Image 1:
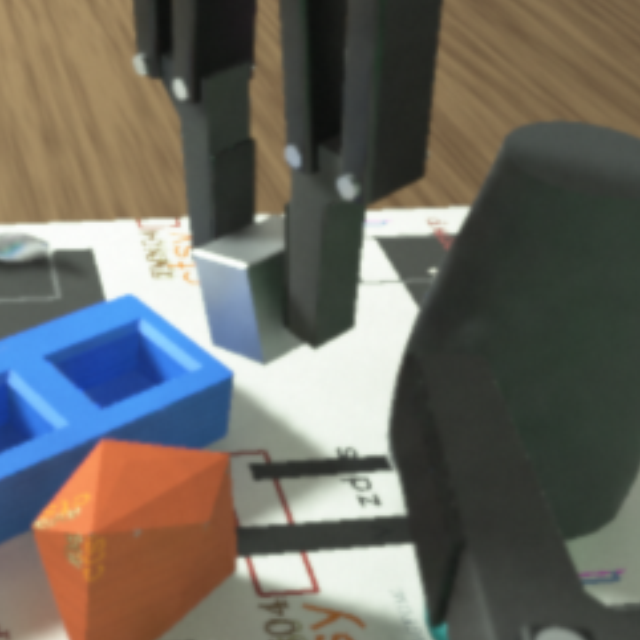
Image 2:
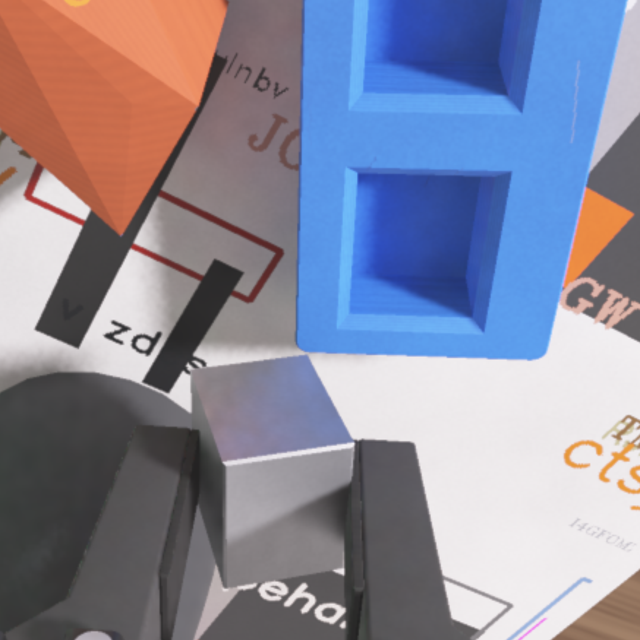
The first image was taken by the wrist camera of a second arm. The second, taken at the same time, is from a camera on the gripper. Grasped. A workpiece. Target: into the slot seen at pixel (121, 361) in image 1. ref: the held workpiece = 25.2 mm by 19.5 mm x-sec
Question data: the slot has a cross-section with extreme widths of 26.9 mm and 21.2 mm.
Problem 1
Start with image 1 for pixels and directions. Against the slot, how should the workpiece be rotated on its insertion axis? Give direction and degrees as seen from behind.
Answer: Anticlockwise 2°

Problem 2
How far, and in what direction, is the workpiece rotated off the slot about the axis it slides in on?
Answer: 2 degrees clockwise

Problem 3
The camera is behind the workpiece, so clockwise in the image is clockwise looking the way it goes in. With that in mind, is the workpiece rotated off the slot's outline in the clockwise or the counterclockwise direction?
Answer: It's rotated off in the clockwise direction.

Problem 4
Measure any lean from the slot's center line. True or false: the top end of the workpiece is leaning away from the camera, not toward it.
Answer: True

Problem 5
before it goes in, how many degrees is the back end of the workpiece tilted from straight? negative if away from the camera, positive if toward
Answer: -10°

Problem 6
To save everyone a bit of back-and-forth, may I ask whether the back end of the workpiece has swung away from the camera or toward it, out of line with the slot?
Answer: Away

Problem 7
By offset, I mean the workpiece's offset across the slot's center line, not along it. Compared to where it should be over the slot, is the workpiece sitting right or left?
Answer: right

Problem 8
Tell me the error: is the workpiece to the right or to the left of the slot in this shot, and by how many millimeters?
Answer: To the right, 36.8 millimeters

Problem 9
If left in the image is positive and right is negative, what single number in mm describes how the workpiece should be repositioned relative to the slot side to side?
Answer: +36.8 mm

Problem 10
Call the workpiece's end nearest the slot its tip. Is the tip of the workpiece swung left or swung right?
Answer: It's swung right.

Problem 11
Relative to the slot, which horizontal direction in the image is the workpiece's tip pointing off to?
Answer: Right

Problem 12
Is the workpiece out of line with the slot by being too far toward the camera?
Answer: Yes
